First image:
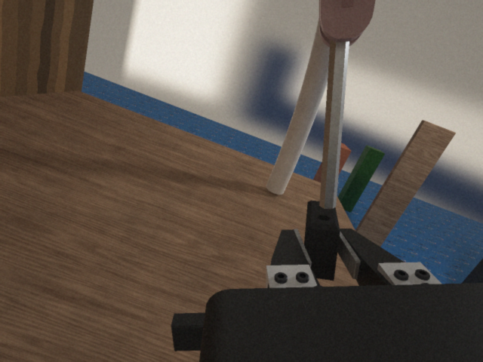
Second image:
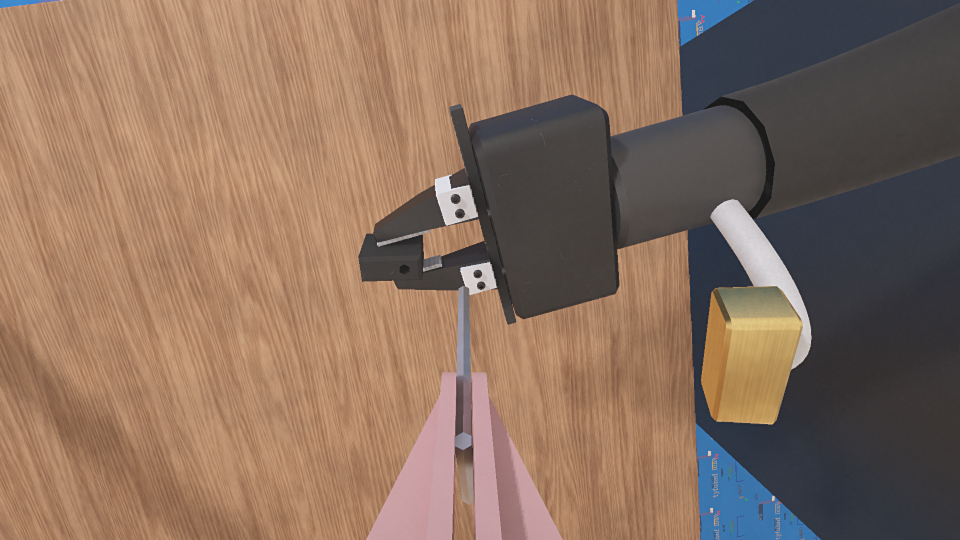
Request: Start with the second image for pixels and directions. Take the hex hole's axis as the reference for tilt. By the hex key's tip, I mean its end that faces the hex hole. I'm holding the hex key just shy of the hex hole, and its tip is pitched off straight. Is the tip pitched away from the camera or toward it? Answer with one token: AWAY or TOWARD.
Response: TOWARD
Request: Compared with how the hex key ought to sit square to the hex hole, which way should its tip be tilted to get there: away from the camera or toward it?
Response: Away from the camera
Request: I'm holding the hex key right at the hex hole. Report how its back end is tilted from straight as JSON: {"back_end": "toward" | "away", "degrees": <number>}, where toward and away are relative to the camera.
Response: {"back_end": "away", "degrees": 2}
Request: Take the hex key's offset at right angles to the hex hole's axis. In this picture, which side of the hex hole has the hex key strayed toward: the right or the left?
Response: It has strayed toward the right.
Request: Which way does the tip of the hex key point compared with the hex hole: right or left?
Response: Right
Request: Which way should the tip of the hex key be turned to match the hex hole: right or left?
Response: Left
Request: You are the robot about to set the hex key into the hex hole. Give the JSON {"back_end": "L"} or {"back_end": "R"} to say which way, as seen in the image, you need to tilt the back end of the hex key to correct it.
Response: {"back_end": "R"}
